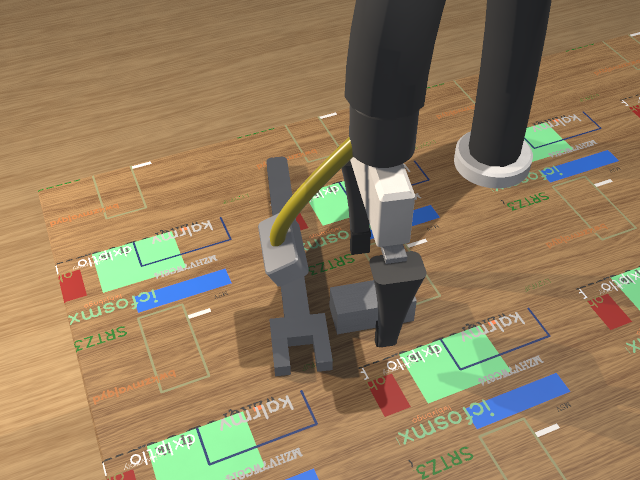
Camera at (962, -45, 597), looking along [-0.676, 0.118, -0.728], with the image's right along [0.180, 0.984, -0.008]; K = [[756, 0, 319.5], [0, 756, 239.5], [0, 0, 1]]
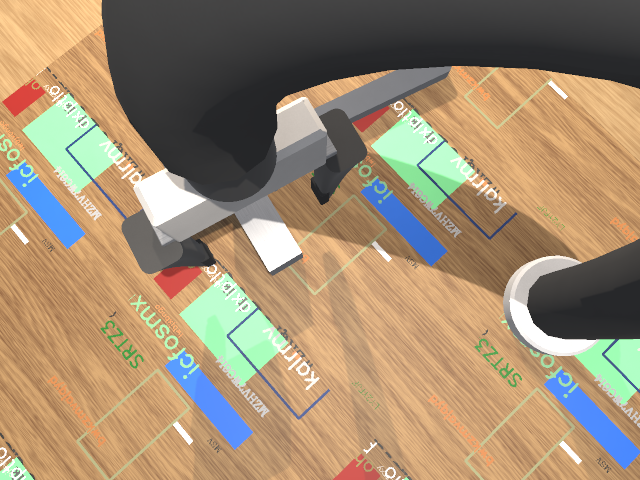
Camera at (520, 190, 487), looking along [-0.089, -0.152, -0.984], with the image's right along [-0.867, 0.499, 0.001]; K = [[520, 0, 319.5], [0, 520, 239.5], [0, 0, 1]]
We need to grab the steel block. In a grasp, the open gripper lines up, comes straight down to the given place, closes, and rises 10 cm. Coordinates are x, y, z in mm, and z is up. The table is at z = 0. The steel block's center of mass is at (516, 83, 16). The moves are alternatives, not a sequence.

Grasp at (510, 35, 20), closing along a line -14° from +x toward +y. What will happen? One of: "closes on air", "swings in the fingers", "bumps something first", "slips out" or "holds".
slips out

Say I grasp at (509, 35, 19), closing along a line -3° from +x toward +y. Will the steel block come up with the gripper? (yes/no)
no

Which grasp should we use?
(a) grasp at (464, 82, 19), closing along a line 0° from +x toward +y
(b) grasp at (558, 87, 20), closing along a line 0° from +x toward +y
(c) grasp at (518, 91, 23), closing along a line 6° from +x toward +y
(c)
